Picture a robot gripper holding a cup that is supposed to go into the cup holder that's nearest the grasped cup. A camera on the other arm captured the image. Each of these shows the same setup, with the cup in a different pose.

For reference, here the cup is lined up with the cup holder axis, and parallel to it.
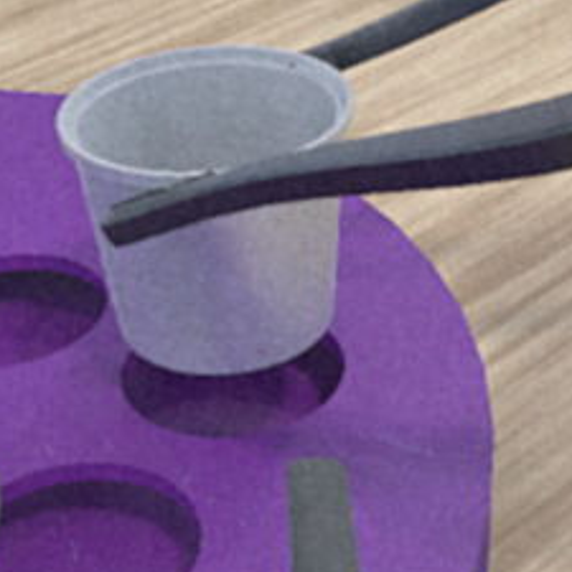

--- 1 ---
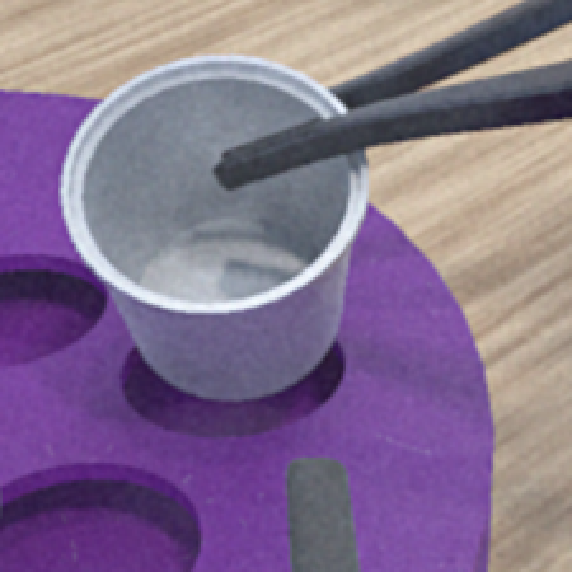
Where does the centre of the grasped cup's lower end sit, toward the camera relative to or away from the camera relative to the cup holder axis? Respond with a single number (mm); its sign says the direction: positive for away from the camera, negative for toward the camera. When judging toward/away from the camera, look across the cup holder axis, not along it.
+2.9

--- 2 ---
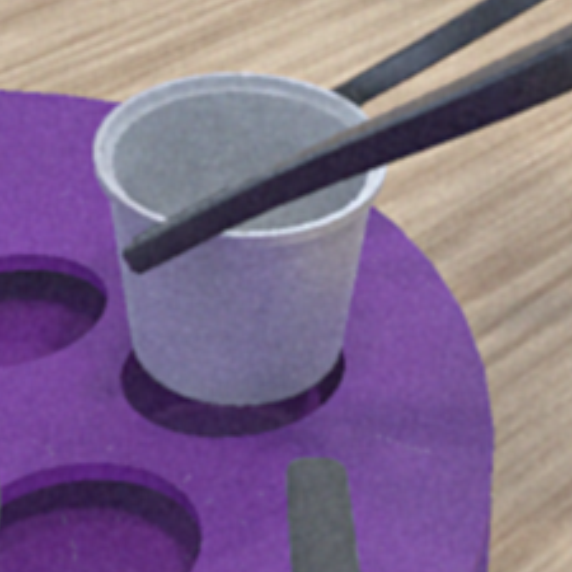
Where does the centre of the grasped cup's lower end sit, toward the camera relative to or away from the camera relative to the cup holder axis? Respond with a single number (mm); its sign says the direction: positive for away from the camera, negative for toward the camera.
+2.5

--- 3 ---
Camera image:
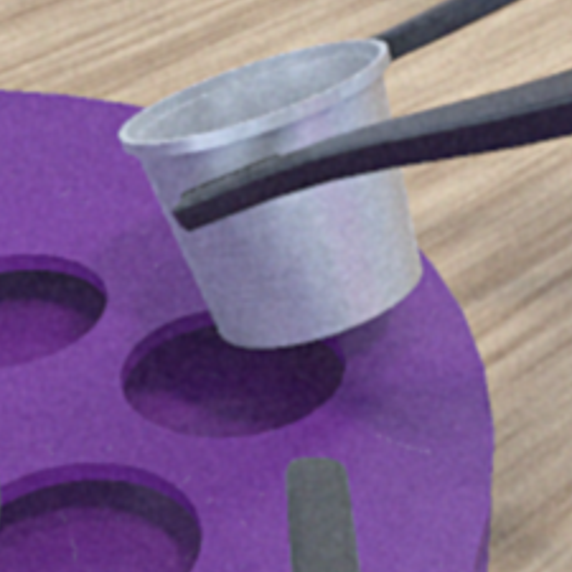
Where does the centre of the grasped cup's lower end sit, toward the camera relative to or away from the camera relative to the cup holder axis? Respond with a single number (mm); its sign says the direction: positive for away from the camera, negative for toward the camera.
+4.7

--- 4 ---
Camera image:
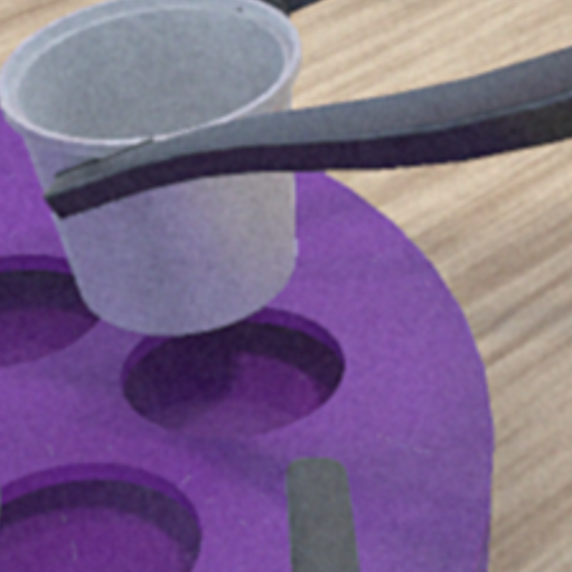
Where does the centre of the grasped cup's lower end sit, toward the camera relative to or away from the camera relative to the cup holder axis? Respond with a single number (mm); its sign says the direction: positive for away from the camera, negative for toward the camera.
+1.7

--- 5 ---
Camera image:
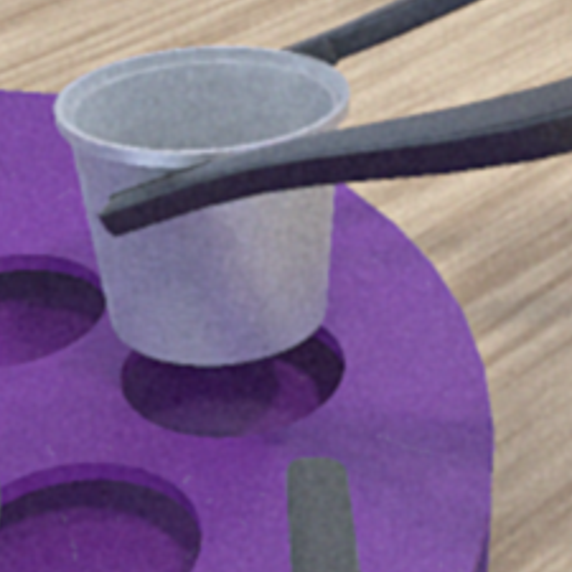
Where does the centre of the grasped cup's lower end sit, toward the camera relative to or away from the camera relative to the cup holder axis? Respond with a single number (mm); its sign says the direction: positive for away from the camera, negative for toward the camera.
+0.1

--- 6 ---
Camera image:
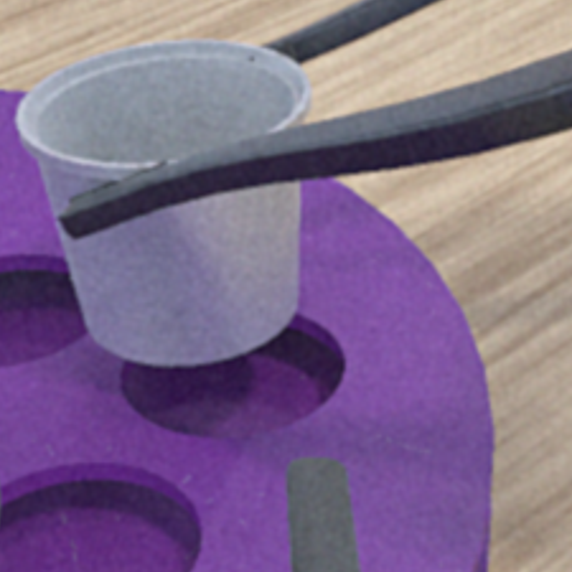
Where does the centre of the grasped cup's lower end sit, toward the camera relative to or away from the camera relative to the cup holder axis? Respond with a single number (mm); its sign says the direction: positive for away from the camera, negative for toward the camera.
+2.6
